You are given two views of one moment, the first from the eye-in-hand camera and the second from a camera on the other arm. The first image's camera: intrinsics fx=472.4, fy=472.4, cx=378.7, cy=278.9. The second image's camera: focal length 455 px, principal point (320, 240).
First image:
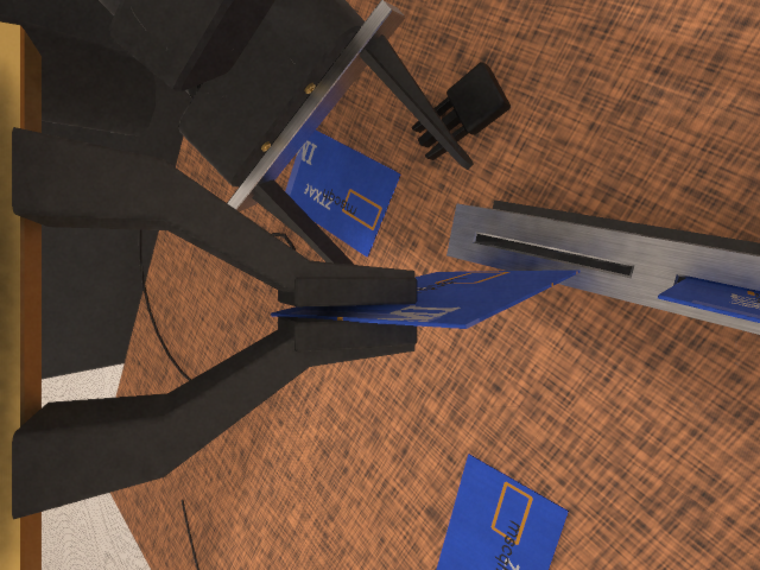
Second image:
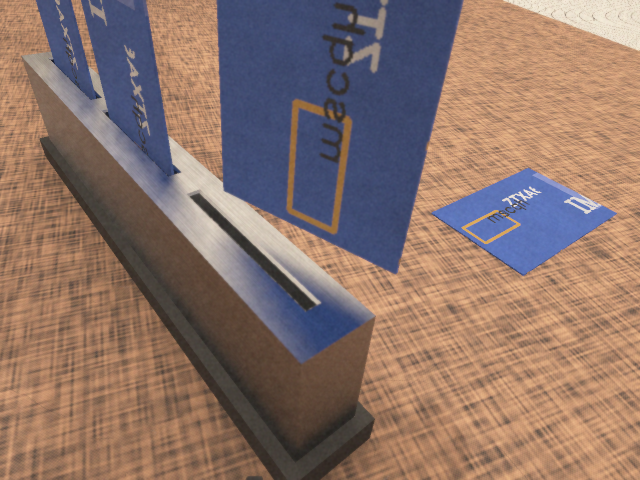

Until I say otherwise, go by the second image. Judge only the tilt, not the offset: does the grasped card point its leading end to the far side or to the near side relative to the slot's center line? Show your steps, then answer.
If it were straight, the grasped card would be seen about 52° from end-on
It's seen about 56° from end-on
Its back end leans 56 - 52 = 4° to the far side, so its leading end points to the near side
So: near side

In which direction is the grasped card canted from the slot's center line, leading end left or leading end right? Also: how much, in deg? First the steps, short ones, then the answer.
Leading end at (301, 228)
50 mm back along its center line: (319, 7)
If it were straight, that would be at (311, 11)
The difference has a component of 9.2 px right
At about 5.39 px/mm, that's 9.2 / 5.39 = 1.7 mm
Its back end leans asin(1.7 / 50) = 2° that way, so its leading end points left
So: left, 2°

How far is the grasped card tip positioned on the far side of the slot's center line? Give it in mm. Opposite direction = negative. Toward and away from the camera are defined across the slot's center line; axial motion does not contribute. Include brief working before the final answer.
The second image: leading end at (301, 228), slot at (245, 241)
The first image: leading end at (501, 272), slot at (545, 252)
Let g be the gap along the axis, d the offset away from the second image's camera, and s the offset to the right in the second image
s ≈ 14.5 mm
In the second image it looks 2.6 mm out along the axis: 0.77 g + 0.64 d - 0.05 s = 2.6
In the first image it looks 15.2 mm out along the axis: 0.31 g - 0.62 d + 0.72 s = 15.2
Solving: g = 7.6 mm, d = -3.9 mm
So: -3.9

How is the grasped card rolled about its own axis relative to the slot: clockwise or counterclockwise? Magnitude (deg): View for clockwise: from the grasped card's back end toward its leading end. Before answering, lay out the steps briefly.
Across its leading end, its midline runs from (228, 192) to (391, 271)
Matched to the slot, that would run from (246, 185) to (374, 283)
So it's rolled about 14° counterclockwise
So: counterclockwise, 14°

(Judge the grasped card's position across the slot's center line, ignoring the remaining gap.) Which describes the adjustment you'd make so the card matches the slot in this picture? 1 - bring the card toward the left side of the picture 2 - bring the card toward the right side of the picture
1

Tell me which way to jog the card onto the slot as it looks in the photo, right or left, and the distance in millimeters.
Left, 14.5 millimeters
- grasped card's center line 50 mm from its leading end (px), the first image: (434, 293)
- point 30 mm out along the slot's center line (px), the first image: (513, 253)
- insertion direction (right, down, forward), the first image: [0.61, -0.06, 0.79]
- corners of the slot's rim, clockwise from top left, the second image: (189, 194), (198, 191), (316, 302), (306, 308)
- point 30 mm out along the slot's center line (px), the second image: (239, 138)
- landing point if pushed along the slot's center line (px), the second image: (300, 250)
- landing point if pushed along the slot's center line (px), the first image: (509, 271)

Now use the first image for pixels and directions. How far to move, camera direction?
13.9 mm toward the camera.

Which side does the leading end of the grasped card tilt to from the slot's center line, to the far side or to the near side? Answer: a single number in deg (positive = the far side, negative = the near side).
1

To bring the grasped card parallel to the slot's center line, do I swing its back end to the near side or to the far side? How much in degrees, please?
far side, 1°
